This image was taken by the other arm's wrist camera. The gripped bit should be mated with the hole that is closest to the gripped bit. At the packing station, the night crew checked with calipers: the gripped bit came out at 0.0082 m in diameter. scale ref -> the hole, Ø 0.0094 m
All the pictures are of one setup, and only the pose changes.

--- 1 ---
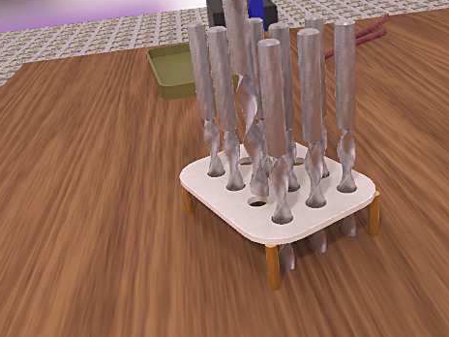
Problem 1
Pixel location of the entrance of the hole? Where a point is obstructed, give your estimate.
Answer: [257, 201]
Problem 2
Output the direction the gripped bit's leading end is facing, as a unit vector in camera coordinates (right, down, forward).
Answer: [0.13, 0.87, 0.48]

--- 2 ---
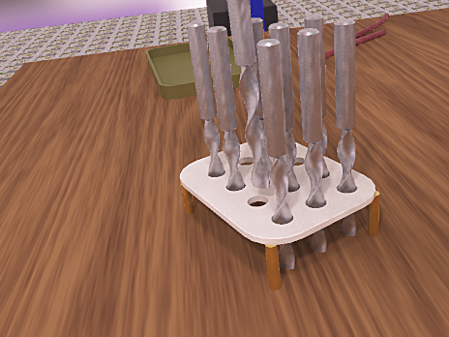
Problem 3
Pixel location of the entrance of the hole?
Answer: [257, 201]
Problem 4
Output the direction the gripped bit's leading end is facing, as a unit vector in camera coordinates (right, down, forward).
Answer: [0.12, 0.90, 0.42]

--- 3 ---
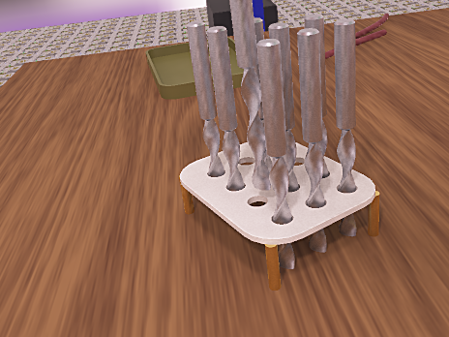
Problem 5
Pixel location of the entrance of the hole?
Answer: [257, 201]
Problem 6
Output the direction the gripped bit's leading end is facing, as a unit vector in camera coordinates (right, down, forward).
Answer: [0.12, 0.89, 0.44]

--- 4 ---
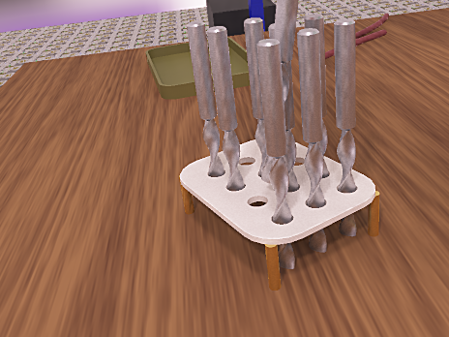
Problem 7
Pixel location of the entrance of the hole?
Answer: [257, 201]
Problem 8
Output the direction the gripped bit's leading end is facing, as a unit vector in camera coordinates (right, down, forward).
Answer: [-0.06, 0.90, 0.44]

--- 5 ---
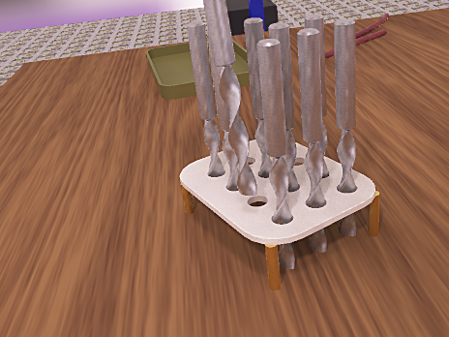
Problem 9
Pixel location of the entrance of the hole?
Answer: [257, 201]
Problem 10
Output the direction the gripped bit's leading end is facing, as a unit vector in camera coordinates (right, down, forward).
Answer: [0.16, 0.92, 0.36]
